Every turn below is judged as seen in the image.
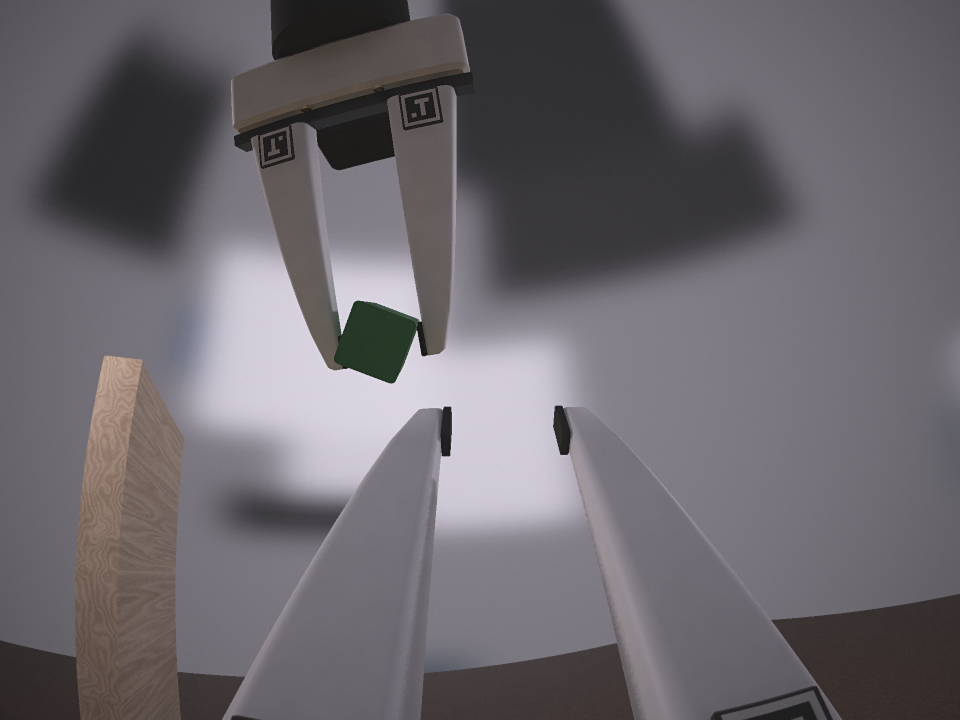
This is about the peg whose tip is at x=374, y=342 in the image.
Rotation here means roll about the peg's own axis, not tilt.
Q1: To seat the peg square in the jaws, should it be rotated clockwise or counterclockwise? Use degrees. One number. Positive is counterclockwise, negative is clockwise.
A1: 31

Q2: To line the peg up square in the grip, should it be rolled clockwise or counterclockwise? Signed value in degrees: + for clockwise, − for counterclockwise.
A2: -31
